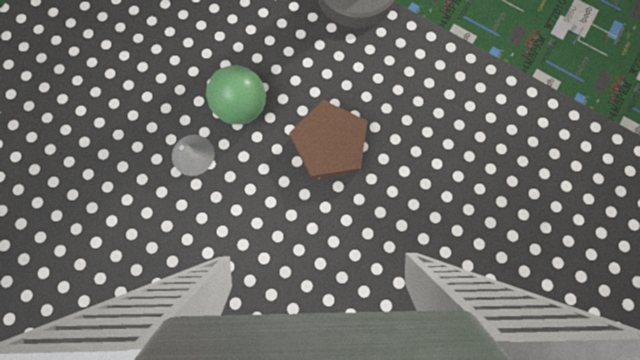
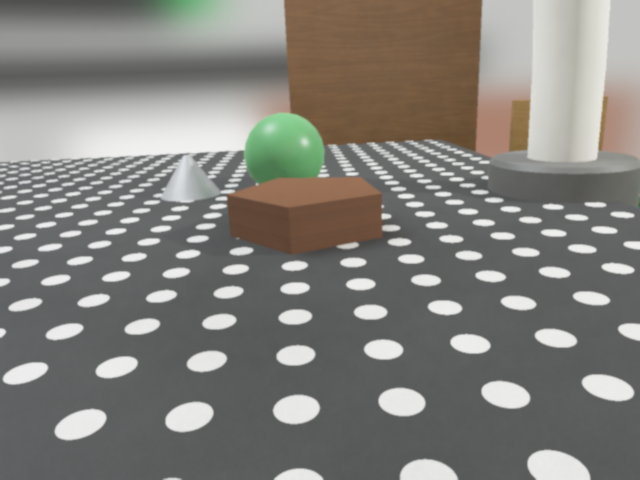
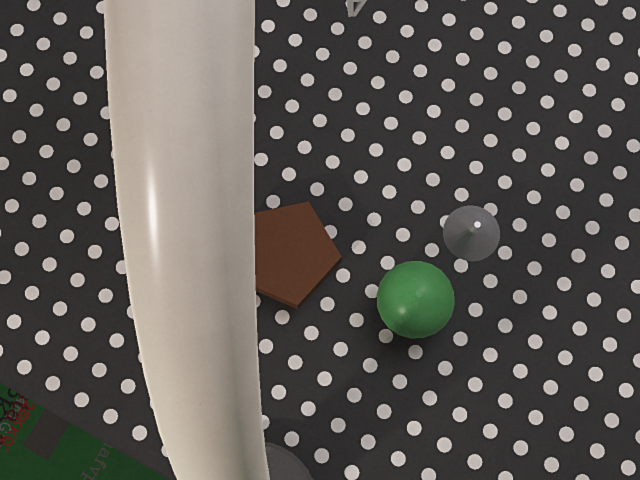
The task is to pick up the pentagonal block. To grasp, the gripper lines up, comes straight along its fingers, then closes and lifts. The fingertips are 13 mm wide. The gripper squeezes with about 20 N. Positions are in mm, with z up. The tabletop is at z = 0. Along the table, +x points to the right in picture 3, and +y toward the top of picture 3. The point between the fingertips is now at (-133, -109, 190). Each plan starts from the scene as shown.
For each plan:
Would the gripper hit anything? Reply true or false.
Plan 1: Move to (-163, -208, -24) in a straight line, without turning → true
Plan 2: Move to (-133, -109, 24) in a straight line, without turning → false
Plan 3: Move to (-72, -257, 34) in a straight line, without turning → true
